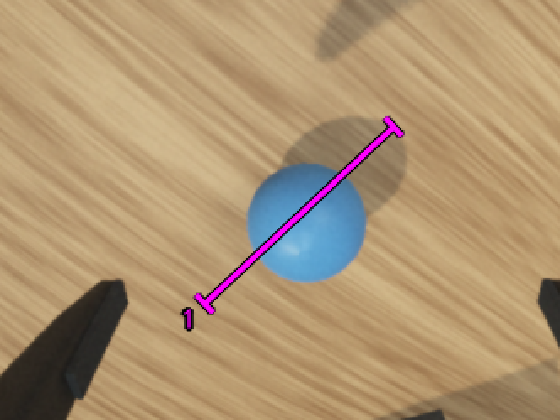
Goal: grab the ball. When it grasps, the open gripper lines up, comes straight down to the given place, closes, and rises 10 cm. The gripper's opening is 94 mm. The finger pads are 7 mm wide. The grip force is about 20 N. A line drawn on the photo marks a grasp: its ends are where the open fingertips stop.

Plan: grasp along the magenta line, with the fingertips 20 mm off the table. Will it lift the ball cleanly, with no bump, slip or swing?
Yes
